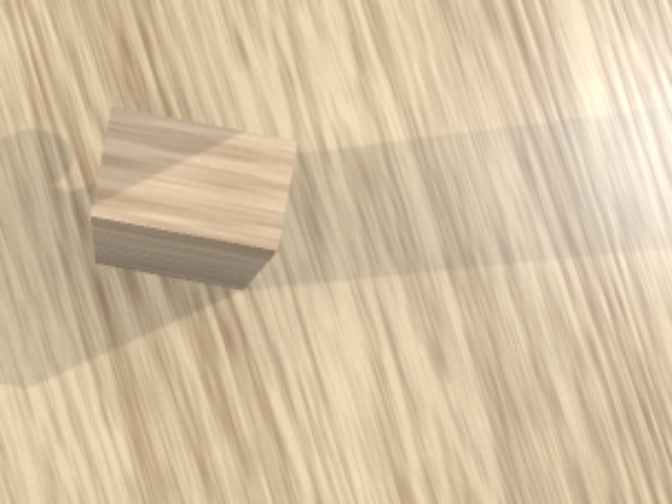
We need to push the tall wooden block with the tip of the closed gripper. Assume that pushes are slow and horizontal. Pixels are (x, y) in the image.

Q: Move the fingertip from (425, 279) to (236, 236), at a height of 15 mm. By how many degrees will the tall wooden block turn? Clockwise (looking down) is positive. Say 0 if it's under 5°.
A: 0

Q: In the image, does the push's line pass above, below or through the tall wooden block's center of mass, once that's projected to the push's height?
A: Through it

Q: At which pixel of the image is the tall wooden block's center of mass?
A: (184, 209)

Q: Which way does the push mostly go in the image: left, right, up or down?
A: left
